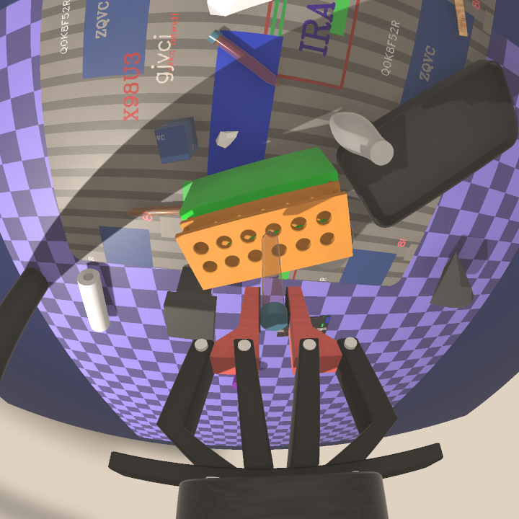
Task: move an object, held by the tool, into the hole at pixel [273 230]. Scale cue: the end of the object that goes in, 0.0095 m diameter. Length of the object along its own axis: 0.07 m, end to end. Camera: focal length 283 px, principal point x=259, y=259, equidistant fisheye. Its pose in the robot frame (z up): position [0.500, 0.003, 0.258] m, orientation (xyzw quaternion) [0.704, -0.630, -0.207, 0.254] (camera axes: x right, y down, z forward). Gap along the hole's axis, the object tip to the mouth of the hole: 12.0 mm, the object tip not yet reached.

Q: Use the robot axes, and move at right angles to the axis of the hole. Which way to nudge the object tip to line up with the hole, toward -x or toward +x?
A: -x

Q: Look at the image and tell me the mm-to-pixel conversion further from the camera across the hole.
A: 1.3

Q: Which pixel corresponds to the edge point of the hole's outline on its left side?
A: x=266, y=231

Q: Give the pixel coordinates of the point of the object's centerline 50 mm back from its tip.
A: x=272, y=288

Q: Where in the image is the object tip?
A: x=269, y=231

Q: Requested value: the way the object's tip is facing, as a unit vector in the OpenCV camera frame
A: [0.00, -0.60, 0.80]

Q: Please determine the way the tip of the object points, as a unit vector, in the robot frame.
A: [-0.02, -0.03, -1.00]

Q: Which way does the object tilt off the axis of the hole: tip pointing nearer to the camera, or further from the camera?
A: further

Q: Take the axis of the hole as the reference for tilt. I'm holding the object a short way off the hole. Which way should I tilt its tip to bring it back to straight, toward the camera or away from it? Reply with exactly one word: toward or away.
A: toward

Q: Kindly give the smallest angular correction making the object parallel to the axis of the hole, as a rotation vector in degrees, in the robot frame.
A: [2, -1, 0]

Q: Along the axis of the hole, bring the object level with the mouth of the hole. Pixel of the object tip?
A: x=268, y=221

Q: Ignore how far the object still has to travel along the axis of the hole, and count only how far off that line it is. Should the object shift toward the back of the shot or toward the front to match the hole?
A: Toward the back

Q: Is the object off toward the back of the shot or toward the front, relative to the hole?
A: Toward the front
